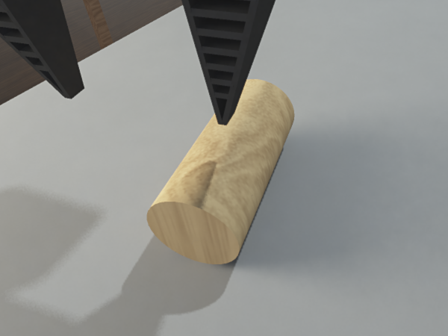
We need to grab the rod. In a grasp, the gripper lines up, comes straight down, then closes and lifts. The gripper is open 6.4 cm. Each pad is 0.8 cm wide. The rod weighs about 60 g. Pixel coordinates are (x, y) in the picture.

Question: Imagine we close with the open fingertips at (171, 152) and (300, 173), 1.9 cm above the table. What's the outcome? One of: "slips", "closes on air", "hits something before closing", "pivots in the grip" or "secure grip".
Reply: secure grip
